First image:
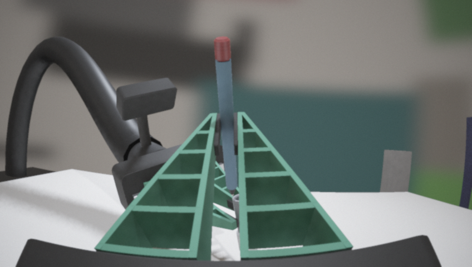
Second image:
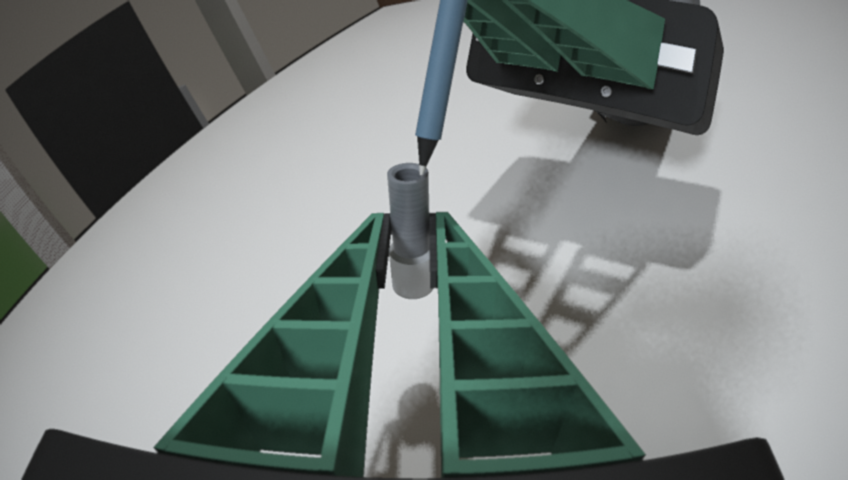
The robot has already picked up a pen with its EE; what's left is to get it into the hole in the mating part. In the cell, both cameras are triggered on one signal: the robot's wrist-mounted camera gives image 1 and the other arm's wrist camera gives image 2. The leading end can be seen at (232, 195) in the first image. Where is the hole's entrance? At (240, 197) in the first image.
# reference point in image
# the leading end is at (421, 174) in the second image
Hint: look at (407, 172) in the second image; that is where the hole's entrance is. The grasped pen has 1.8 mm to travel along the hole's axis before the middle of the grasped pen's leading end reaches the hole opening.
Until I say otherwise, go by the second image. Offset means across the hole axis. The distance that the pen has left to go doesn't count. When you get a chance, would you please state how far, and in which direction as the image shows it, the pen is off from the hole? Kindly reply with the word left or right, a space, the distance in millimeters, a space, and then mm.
right 4.0 mm
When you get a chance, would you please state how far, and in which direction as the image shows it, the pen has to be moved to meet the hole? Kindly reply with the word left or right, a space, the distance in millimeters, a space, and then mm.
left 4.0 mm
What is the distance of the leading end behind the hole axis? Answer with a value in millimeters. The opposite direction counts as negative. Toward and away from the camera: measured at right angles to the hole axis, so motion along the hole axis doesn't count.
-4.5
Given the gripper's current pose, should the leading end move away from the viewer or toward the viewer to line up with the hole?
Away
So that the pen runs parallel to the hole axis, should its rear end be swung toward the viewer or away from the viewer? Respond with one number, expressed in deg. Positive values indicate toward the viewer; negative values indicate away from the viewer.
22
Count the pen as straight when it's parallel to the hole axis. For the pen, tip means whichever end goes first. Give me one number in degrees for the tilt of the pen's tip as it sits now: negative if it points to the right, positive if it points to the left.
+12°
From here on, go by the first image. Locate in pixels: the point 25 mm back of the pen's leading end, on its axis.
(230, 171)
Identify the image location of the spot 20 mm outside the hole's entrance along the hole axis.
(237, 172)
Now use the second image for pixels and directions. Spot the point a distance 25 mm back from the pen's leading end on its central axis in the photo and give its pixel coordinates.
(436, 90)
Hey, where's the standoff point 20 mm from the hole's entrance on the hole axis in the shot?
(404, 112)
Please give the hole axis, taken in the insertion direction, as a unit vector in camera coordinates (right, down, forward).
[0.02, 0.78, 0.63]
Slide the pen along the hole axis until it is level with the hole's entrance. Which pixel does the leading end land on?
(421, 180)
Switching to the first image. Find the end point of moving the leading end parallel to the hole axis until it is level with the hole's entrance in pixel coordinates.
(232, 198)
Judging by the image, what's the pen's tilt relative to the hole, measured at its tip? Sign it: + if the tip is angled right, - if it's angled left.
-4°
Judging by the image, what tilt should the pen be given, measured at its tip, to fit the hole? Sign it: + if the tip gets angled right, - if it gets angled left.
4°
